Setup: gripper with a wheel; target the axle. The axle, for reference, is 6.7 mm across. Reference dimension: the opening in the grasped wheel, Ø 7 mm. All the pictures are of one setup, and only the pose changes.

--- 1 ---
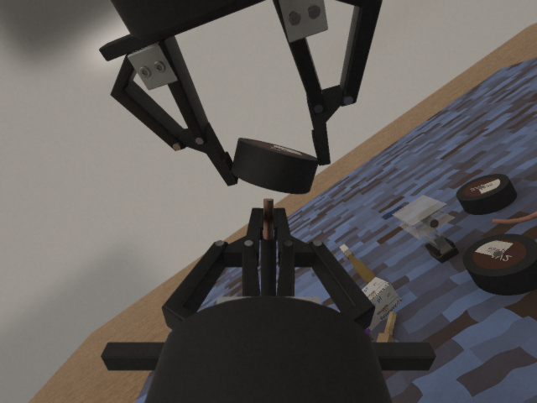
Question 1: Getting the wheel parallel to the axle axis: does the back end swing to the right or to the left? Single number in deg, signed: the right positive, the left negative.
-14

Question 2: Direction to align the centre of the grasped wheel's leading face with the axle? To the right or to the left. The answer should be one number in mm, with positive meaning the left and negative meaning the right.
1

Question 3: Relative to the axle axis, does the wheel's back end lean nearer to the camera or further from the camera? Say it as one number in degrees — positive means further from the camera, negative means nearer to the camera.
-3
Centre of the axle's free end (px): (268, 199)

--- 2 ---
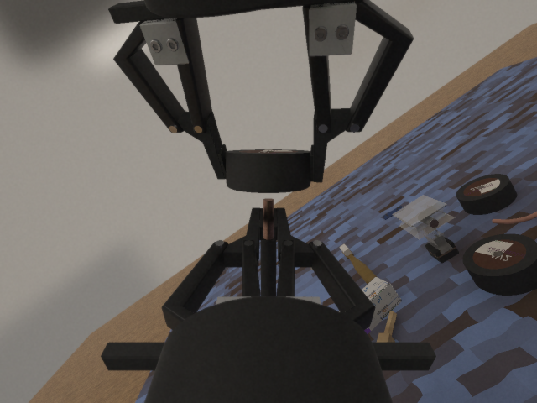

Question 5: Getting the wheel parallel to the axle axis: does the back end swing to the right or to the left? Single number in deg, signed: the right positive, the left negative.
0

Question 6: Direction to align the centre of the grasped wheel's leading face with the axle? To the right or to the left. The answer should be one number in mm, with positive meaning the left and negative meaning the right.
0

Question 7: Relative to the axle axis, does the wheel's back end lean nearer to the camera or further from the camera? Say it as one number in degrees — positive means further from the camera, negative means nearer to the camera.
0
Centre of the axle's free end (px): (268, 199)

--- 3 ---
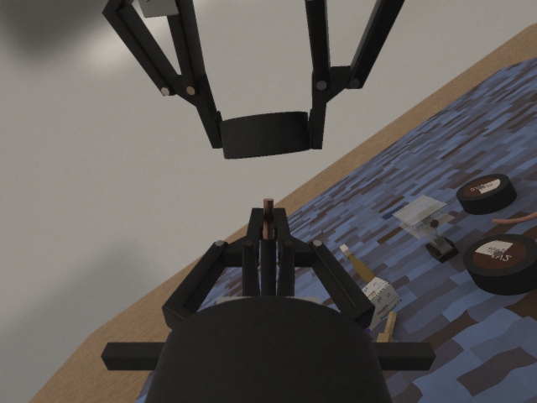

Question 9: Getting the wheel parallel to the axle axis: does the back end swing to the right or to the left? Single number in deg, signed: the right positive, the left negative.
6

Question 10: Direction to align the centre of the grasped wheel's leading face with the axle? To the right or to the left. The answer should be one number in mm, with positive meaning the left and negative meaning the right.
-1

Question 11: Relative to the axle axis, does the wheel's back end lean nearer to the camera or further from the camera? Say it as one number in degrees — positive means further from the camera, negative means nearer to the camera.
1
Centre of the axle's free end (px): (268, 199)

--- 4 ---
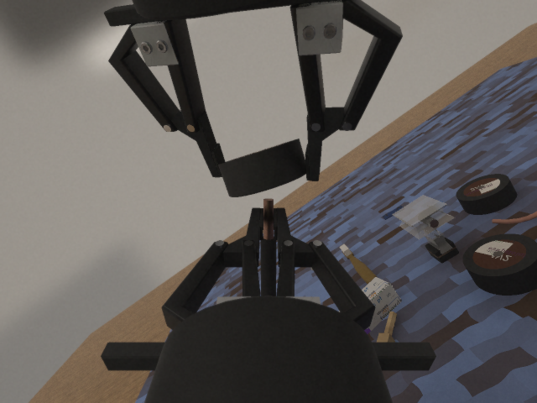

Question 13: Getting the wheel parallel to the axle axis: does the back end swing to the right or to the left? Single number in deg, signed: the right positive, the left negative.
18

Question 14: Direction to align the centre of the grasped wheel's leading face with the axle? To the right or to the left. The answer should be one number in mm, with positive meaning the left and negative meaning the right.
0

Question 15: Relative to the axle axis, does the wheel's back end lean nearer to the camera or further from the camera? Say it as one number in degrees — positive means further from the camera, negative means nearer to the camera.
2
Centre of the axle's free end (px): (268, 199)

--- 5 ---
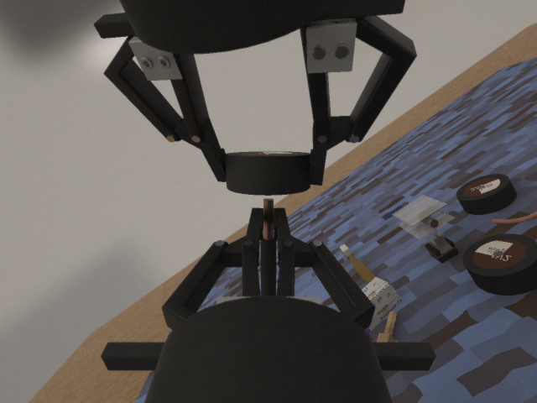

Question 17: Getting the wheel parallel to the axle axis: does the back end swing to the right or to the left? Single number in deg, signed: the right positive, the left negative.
0

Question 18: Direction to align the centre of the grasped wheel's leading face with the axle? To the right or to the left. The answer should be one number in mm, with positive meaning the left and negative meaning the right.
0

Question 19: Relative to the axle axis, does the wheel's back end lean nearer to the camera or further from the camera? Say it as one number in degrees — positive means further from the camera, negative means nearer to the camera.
0
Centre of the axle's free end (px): (268, 199)

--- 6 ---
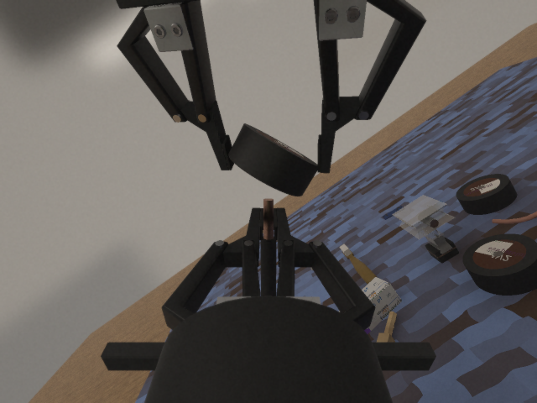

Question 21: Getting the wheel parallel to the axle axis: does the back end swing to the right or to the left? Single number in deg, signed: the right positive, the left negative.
-29

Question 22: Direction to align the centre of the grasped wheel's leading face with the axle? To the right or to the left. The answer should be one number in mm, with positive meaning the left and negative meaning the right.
-2

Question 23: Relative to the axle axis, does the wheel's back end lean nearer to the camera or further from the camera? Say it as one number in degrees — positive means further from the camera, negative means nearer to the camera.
-4
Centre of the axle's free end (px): (268, 199)
